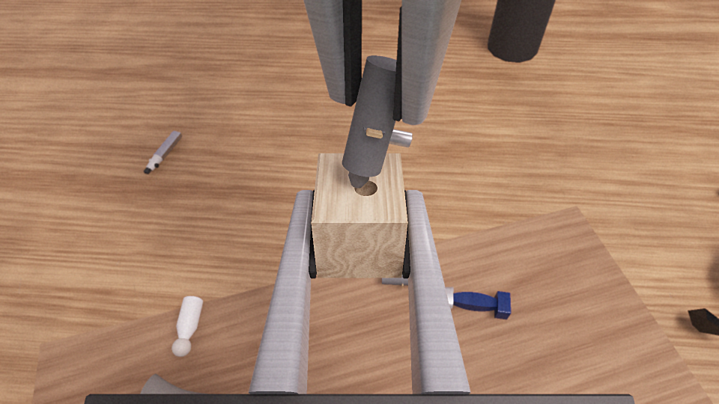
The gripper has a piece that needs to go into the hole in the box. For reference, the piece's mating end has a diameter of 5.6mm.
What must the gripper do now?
Tilt the piece's tail end 13° left and 12° to the near side, pivoting on its tip. Shift the piece 2 mm right and 1 mm to the near side. Then push it straight in.
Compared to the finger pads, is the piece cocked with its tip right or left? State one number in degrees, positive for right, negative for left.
-6
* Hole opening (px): (365, 188)
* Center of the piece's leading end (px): (356, 185)
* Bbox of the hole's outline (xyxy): [354, 180, 377, 196]
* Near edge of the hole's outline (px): (366, 196)
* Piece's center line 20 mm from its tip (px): (374, 115)
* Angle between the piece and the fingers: 18°
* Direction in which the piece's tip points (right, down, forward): [-0.23, 0.82, 0.53]
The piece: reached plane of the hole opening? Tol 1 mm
Yes
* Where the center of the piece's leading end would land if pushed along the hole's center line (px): (356, 186)
